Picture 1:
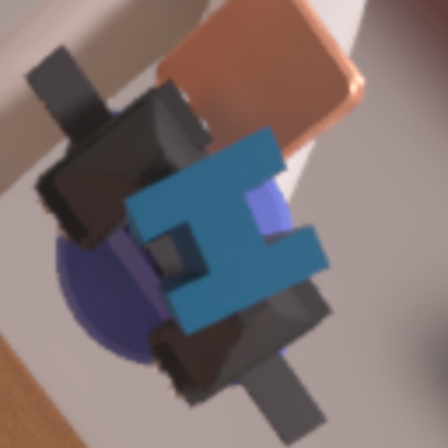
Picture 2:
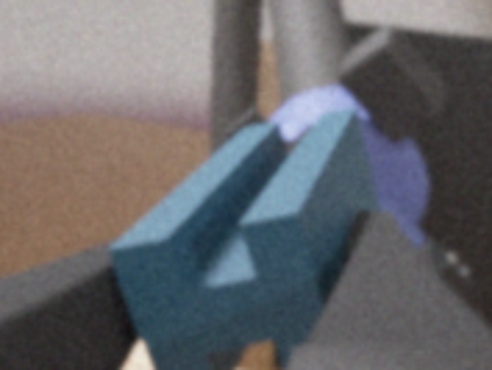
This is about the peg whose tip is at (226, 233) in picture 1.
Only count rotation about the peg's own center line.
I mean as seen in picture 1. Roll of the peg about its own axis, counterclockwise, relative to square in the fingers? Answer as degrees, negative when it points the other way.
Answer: -10
